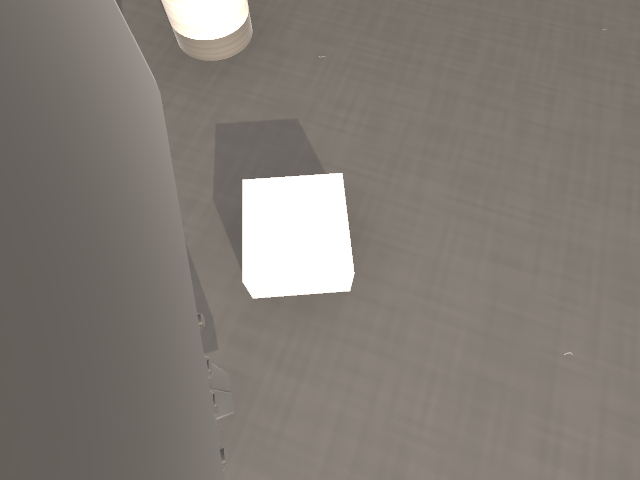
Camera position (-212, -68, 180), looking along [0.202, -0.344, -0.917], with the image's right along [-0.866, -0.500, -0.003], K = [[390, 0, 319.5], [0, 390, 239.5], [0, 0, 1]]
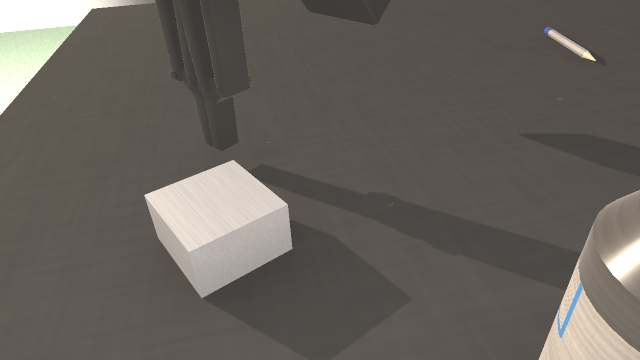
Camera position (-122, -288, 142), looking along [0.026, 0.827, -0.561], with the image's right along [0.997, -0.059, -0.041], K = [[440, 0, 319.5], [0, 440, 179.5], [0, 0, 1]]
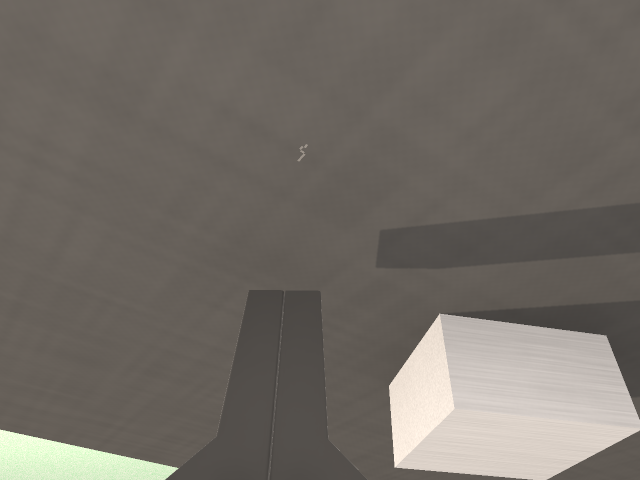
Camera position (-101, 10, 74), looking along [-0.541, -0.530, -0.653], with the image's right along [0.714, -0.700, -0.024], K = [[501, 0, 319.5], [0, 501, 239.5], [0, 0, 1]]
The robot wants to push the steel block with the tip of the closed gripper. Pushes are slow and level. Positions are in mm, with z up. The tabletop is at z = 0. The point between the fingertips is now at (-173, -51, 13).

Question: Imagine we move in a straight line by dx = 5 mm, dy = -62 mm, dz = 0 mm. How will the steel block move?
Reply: It slides along with almost no turn.

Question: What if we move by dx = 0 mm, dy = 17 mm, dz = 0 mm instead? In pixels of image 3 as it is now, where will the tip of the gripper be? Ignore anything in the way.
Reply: (225, 274)

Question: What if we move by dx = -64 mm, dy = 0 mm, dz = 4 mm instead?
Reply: (133, 401)
